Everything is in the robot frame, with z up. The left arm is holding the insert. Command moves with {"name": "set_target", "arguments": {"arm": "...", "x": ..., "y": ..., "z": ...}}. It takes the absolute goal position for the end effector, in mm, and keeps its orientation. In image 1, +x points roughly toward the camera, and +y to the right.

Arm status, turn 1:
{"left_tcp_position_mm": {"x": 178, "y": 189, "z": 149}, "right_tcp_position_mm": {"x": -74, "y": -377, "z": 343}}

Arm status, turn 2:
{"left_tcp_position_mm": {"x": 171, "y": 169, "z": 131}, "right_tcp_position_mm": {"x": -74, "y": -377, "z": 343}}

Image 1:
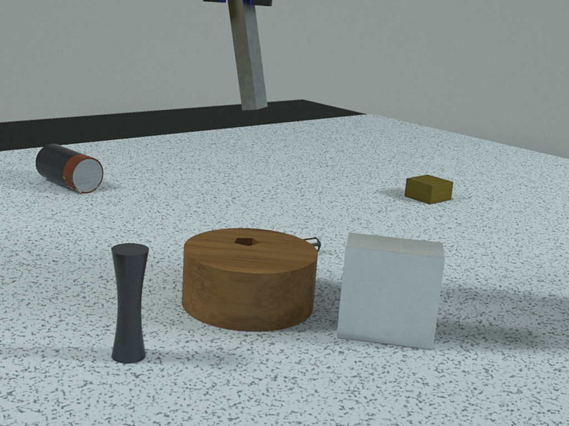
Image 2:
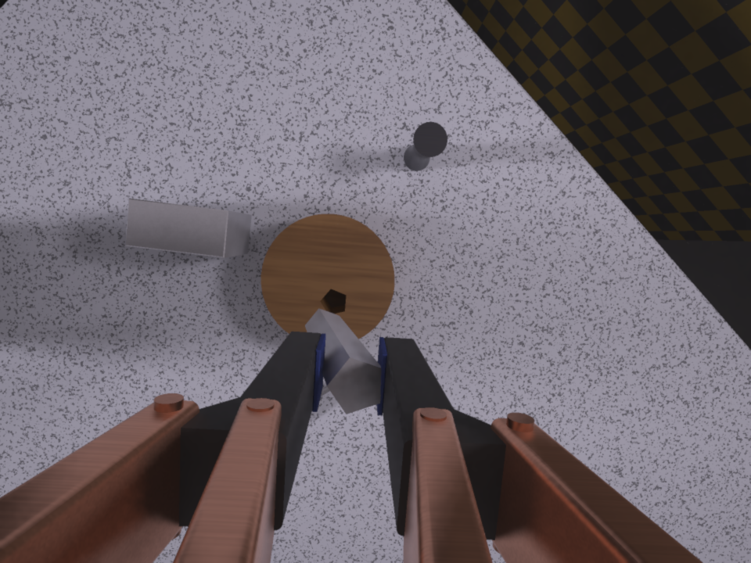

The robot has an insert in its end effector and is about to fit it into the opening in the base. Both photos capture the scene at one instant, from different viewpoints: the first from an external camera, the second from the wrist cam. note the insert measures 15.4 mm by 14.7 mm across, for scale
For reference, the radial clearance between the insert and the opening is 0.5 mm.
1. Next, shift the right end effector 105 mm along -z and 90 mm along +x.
{"name": "set_target", "arguments": {"arm": "right", "x": 16, "y": -377, "z": 238}}

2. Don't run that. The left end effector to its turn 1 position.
{"name": "set_target", "arguments": {"arm": "left", "x": 178, "y": 189, "z": 149}}
